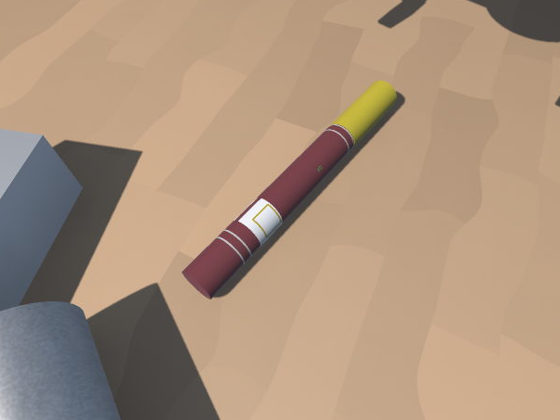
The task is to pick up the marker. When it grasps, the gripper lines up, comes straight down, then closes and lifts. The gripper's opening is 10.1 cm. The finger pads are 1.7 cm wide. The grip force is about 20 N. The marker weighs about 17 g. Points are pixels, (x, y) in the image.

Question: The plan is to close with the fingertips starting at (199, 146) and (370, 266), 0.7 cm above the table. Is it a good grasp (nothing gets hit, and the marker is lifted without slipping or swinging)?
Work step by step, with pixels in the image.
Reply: Way in: clear.
The fingers overlap it by 0.9 cm from their tips.
Width at the pads: 1.5 cm
Once gripped, the pads press on it head-on.
Weight: about 17 g
Center of mass: (304, 174), 1.9 cm horizontally from the middle of where it's gripped
The pads can hold that.
Answer: Yes
